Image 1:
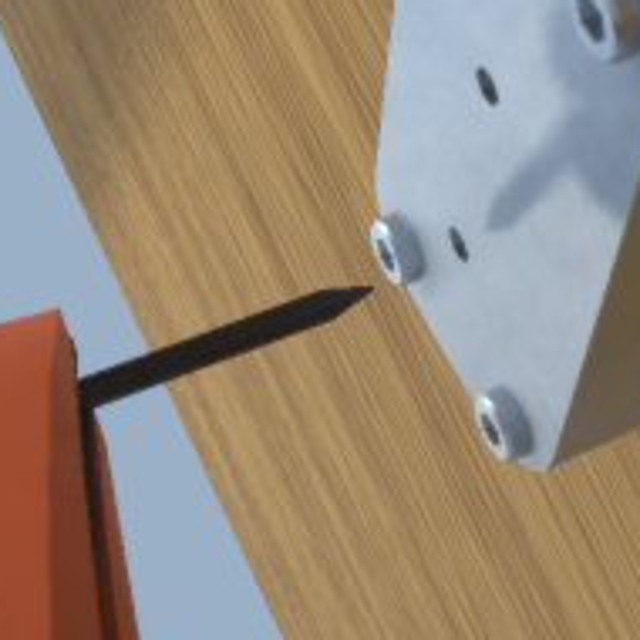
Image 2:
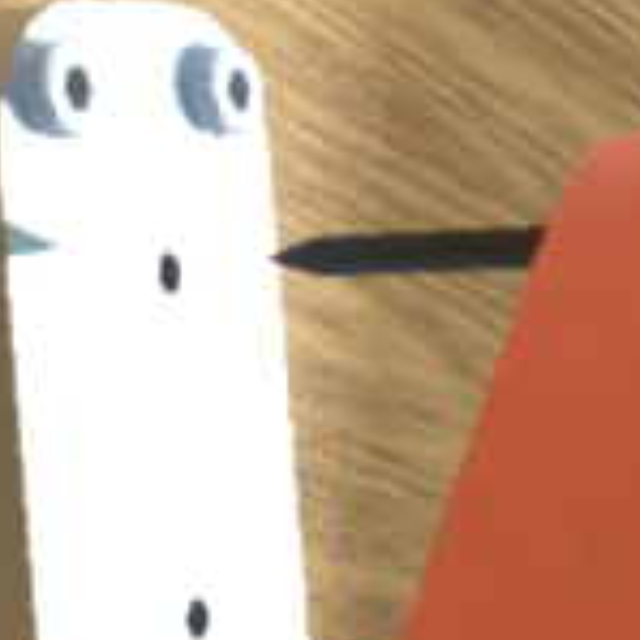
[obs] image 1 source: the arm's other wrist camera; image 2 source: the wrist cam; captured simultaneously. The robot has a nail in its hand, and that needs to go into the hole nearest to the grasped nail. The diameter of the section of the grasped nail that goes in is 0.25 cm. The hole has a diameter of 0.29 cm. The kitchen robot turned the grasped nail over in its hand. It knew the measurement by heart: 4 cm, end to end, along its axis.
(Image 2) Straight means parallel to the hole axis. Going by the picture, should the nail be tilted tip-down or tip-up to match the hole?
tip-down
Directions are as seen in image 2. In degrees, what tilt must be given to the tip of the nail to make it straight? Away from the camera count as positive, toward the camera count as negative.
+3°
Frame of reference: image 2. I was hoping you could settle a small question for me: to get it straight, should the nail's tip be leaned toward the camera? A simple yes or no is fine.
No
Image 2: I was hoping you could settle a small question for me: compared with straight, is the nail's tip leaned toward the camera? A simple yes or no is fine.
Yes
